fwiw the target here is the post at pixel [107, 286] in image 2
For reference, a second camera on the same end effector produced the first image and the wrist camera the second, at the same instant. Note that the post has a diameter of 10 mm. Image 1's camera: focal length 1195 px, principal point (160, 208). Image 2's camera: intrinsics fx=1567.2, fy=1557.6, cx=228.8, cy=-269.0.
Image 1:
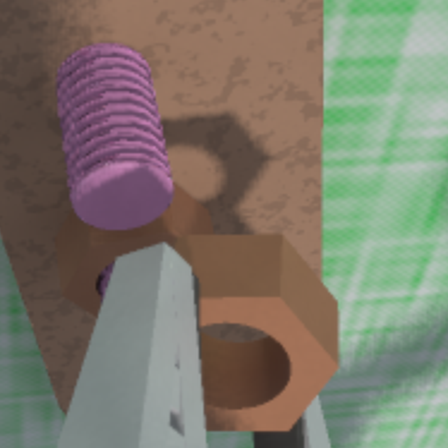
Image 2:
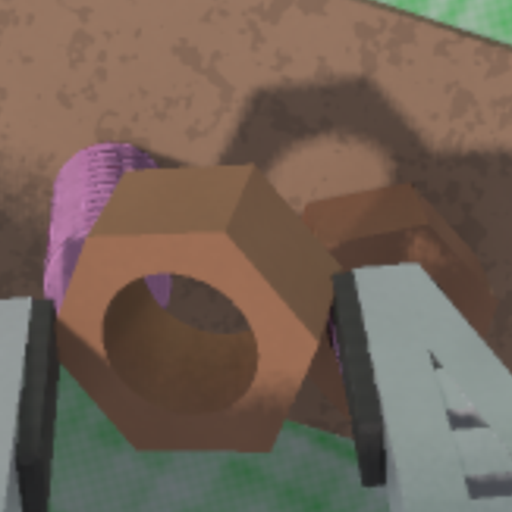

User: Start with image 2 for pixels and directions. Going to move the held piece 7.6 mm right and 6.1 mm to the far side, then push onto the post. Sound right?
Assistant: Not yet. That move goes the wrong way. Tilt the held piece's back end 18.0° right and 7.3° to the near side, pivoting on its leading end. Shift the held piece 7.6 mm left and 6.1 mm to the far side. Then push it straight on.
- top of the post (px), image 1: (123, 199)
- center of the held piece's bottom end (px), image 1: (235, 300)
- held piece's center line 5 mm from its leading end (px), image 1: (232, 338)
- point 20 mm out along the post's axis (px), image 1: (155, 382)
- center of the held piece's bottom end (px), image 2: (212, 268)
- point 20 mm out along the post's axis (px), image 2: (104, 439)
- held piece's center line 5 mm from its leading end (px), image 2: (193, 312)
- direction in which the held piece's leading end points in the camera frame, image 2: [0.24, -0.26, 0.94]
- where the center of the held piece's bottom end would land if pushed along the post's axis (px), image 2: (205, 205)
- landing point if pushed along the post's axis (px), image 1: (215, 215)
